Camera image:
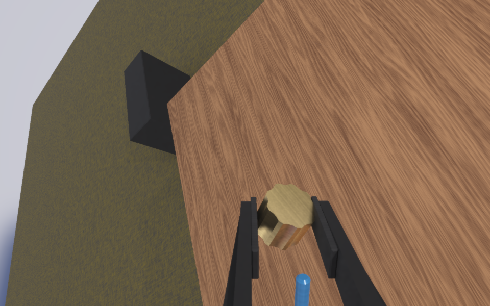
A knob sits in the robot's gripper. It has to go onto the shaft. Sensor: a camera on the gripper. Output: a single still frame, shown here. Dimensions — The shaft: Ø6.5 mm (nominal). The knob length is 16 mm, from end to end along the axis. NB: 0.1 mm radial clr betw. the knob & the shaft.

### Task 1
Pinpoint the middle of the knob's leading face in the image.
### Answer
(277, 227)

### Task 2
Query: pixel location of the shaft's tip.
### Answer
(303, 276)

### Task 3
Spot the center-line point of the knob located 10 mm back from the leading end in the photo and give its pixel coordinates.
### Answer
(285, 213)

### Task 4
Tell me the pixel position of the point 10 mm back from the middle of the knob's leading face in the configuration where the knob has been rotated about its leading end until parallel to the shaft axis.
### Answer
(277, 206)

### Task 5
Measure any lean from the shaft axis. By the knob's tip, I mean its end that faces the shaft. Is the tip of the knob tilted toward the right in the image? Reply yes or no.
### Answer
no

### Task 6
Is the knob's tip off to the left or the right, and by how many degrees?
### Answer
The left, 19.8°

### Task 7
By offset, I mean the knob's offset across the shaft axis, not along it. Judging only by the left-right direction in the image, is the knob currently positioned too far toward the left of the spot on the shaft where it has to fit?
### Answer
Yes

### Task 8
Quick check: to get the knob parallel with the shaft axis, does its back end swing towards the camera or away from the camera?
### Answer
Away

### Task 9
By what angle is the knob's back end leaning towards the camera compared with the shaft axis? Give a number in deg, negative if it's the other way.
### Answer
19.1

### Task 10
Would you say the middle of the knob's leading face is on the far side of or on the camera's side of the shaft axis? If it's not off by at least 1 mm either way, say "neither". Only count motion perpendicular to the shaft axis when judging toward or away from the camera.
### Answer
Camera's side

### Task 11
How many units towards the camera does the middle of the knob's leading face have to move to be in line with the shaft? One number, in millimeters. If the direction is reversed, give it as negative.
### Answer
-3
